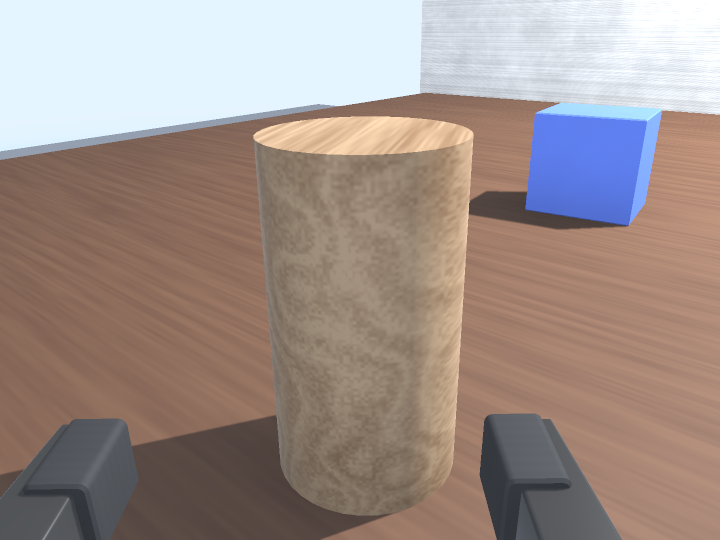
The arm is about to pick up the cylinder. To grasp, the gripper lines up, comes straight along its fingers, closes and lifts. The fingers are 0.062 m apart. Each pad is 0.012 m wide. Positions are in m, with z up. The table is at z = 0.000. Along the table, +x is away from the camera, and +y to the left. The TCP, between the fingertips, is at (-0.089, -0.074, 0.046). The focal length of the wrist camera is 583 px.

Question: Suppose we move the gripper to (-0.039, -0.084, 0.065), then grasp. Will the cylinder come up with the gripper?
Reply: Yes

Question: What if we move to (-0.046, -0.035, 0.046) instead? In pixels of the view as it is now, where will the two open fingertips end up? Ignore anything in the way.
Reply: (36, 336) and (288, 333)

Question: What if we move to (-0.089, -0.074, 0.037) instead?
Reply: (142, 491) and (477, 487)

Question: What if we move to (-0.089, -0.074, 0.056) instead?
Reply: (124, 405) and (485, 401)

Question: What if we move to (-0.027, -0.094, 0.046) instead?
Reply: (287, 298) and (512, 296)

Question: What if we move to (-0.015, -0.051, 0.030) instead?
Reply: (155, 330) and (358, 328)
